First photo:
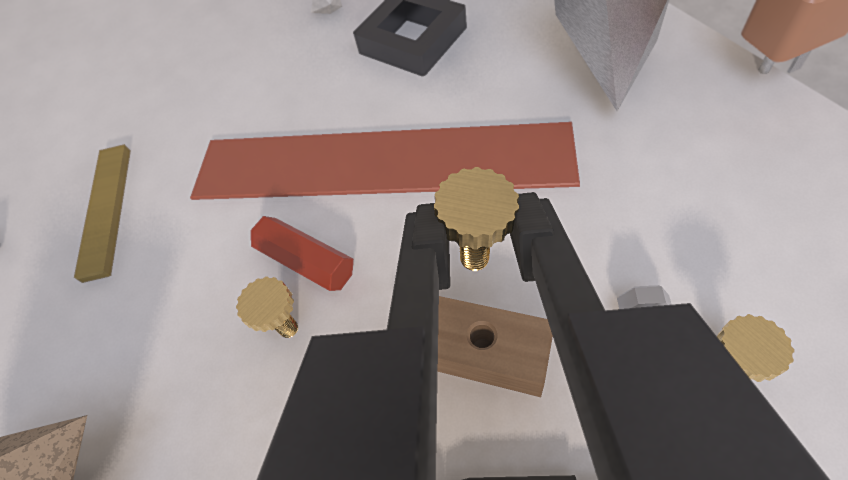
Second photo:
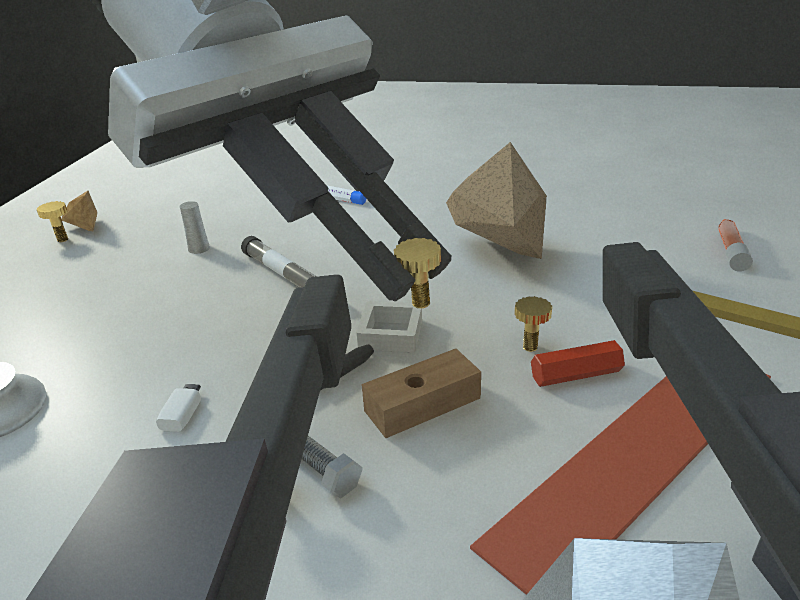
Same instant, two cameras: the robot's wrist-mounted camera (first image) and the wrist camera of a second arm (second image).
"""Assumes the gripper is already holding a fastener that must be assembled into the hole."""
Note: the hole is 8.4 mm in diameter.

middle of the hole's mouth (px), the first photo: (481, 335)
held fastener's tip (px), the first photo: (474, 258)
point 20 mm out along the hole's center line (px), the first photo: (479, 311)
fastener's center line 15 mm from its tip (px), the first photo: (475, 228)
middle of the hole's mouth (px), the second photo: (415, 380)
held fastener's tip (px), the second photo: (421, 303)
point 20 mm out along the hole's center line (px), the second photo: (414, 346)
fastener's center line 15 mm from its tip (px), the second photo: (418, 274)
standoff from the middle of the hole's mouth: 45.0 mm
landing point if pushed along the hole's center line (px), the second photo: (423, 384)
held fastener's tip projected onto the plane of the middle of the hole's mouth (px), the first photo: (480, 321)

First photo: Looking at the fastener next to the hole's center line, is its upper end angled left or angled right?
right

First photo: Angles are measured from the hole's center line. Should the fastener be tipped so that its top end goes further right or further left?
left

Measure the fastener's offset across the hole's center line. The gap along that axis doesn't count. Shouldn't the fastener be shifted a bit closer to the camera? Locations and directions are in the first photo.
Yes

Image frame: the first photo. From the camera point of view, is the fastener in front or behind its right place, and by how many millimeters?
Behind, 4.8 mm

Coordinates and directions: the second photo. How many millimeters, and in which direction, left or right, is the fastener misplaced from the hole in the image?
3.7 mm, right

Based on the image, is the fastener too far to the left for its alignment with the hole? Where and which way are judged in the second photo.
No
